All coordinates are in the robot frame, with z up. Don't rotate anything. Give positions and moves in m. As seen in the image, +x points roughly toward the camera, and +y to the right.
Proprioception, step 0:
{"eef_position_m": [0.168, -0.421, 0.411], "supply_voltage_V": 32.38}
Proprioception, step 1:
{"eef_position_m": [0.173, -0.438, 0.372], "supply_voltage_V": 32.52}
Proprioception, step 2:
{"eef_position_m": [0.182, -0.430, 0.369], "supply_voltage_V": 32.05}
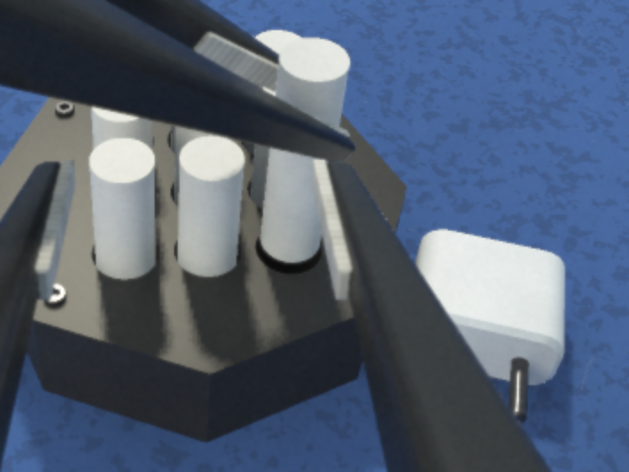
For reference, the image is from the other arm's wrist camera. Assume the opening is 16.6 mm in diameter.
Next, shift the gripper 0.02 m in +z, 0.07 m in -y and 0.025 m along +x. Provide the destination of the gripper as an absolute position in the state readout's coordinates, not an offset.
[0.207, -0.500, 0.389]
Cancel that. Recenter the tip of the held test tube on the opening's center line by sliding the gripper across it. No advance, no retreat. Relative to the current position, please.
[0.000, 0.000, 0.000]
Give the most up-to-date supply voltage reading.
32.05 V
